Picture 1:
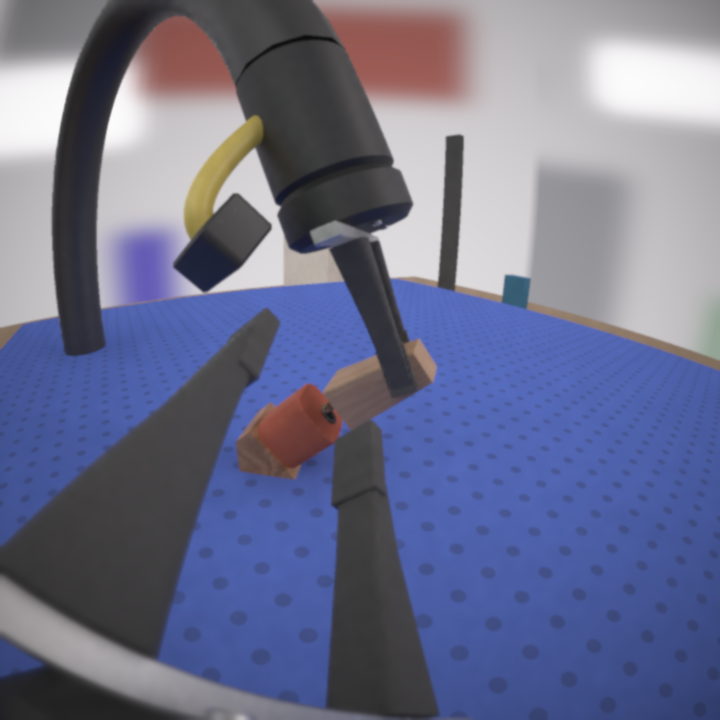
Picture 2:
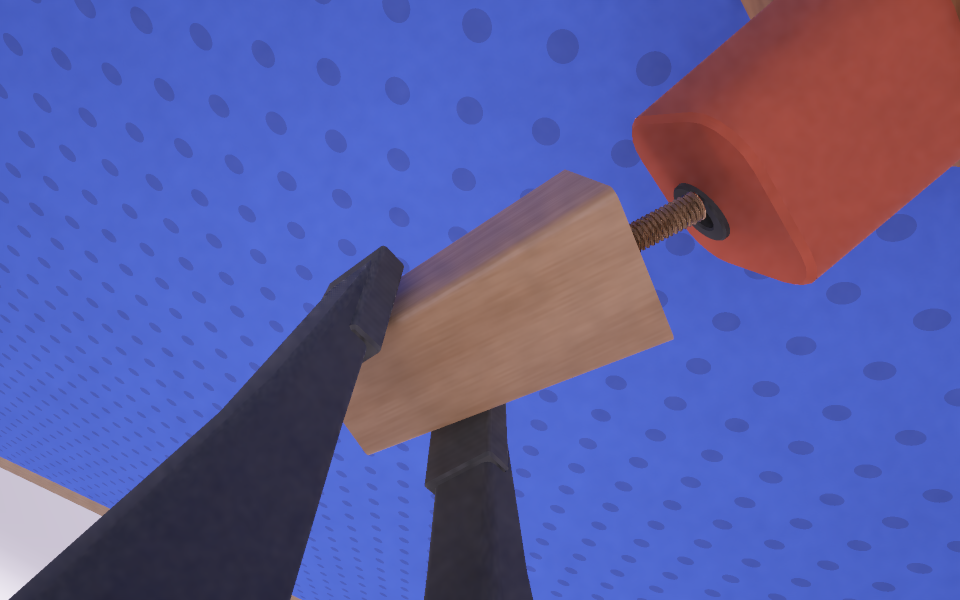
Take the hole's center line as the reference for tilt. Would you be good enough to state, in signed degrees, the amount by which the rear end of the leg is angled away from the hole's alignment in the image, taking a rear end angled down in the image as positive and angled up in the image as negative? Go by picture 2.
-13°
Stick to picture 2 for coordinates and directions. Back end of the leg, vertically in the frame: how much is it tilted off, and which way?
13°, up
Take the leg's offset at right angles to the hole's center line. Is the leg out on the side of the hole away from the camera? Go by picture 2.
No
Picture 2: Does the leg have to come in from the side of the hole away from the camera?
No
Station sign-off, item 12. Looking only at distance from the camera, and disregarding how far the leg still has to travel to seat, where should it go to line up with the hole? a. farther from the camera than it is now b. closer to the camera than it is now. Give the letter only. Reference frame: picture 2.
a
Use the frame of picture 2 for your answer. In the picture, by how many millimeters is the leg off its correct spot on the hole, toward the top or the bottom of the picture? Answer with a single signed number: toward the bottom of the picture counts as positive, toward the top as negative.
-1.4 mm
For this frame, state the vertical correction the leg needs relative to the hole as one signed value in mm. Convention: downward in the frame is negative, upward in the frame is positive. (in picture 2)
-1.4 mm
